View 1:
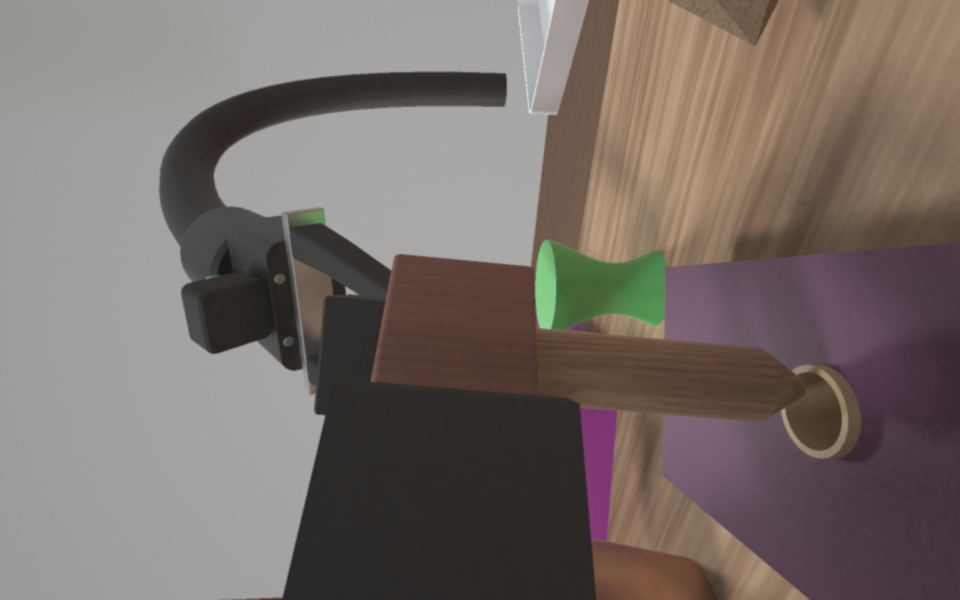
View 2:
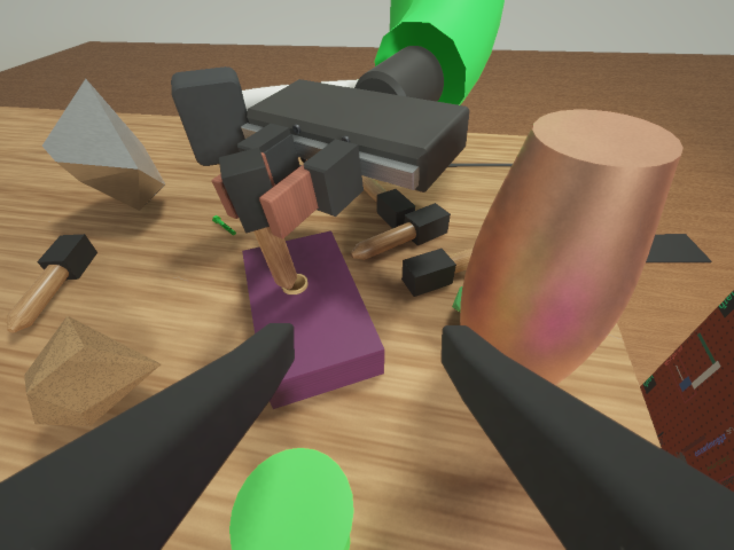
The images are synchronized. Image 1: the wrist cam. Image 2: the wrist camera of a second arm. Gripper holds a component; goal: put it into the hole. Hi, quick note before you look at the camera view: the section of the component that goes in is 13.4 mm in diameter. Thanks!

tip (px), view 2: (289, 286)
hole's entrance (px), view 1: (811, 410)
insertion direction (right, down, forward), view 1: [1.00, 0.01, 0.07]
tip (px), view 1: (798, 387)
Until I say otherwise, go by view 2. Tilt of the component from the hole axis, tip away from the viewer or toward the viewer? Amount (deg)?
1.7 degrees away
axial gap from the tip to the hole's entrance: 0.3 mm
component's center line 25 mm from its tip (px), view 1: (665, 376)
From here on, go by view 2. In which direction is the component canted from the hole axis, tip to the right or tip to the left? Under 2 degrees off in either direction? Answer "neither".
right
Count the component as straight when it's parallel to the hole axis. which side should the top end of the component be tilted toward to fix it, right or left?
right
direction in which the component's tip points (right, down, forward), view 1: [0.99, 0.09, 0.05]
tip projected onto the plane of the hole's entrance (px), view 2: (289, 287)
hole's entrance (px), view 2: (294, 282)
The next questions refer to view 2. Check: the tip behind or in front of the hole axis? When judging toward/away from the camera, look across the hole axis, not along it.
in front
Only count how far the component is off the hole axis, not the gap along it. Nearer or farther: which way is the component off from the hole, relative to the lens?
Nearer
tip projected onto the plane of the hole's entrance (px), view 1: (799, 387)
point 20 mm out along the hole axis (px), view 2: (288, 258)
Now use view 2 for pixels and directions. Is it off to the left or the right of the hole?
left
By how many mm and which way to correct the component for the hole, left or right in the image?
3.4 mm right
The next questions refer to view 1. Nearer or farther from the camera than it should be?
farther
